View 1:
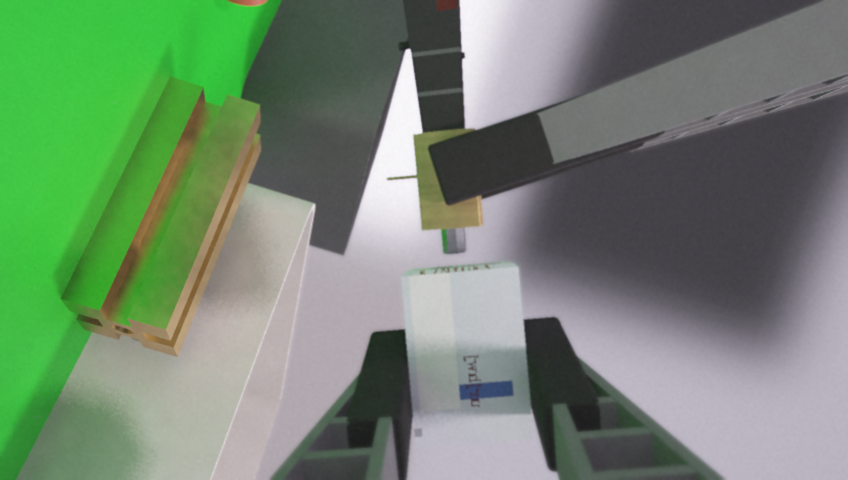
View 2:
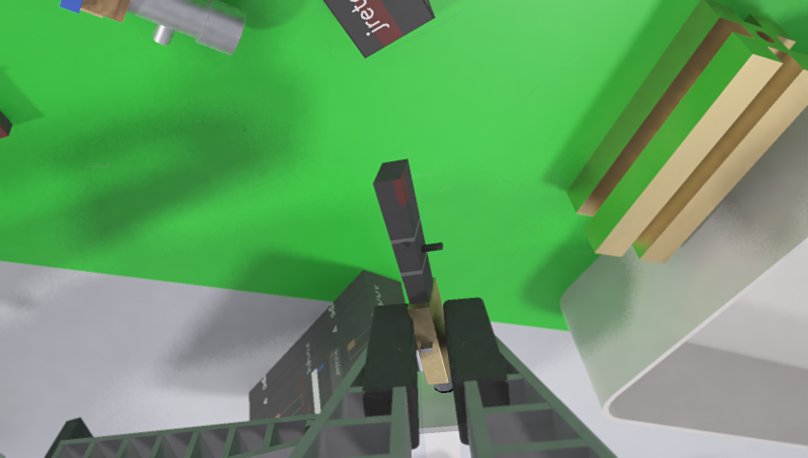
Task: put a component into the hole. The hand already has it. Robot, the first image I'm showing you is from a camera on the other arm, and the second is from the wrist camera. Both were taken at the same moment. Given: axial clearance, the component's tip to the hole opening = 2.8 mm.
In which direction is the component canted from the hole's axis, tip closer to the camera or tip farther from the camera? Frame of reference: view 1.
Farther

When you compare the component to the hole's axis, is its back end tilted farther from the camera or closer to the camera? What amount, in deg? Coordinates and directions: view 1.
Closer, 7.9°

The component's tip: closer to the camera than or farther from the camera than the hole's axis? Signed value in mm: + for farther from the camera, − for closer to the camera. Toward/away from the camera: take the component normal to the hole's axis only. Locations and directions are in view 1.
0
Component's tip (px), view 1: [455, 252]
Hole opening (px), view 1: [440, 267]
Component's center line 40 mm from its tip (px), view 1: [436, 50]
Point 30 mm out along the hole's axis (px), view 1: [427, 120]
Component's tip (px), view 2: [445, 384]
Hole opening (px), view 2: [445, 385]
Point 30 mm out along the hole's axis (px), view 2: [436, 271]
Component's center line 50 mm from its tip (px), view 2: [393, 182]
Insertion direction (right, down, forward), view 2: [0.09, 0.90, 0.43]
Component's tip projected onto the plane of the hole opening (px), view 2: [446, 394]
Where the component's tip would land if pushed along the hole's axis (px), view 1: [456, 266]

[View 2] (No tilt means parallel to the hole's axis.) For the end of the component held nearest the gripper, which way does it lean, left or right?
left

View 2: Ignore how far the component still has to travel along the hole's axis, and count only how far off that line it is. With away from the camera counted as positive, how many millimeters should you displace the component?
3 mm

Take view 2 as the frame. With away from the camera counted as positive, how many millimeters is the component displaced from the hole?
-3 mm
